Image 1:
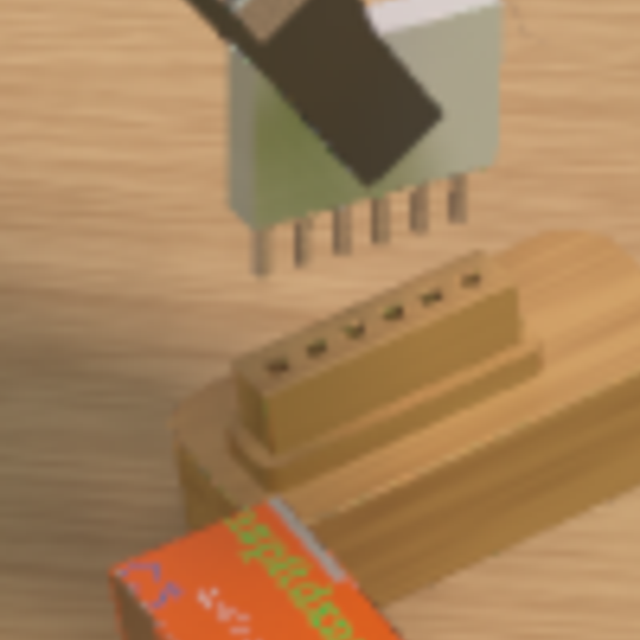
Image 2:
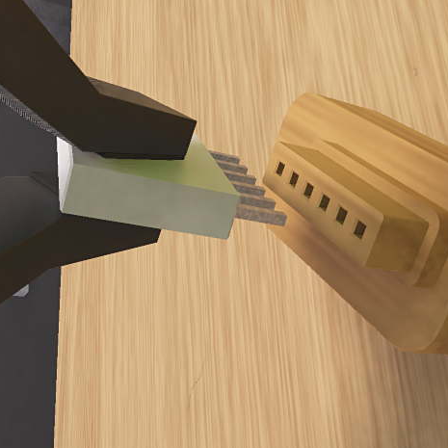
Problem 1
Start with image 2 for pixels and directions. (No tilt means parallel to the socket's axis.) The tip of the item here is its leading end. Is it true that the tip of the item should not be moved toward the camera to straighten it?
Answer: Yes
